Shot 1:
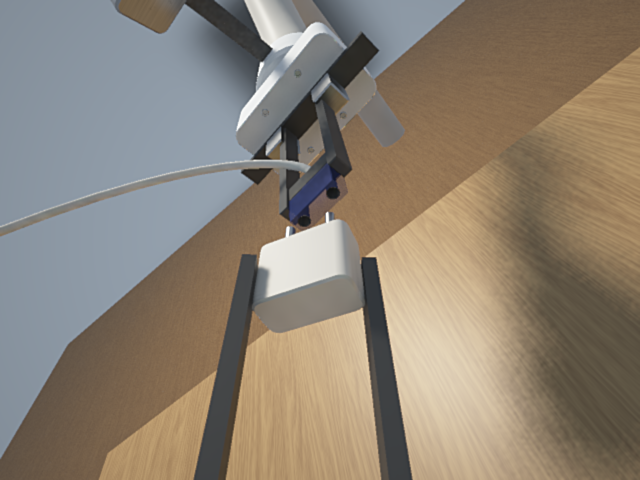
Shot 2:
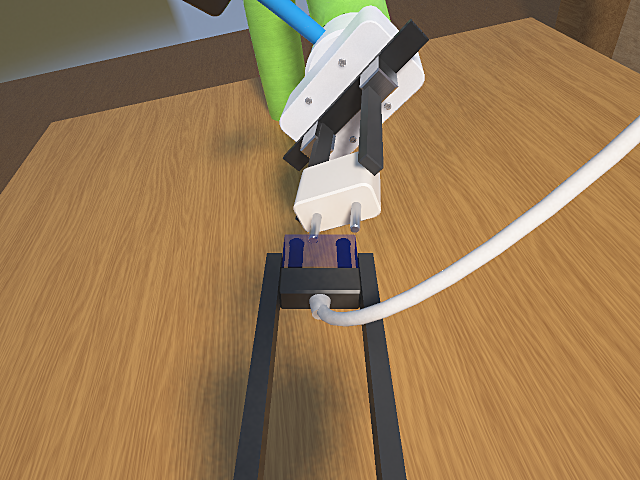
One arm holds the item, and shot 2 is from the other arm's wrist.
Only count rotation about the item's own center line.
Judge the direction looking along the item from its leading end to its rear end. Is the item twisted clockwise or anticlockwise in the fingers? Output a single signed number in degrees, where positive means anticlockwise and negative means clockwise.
-26
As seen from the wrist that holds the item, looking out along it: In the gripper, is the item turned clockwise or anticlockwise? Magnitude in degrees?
26° anticlockwise
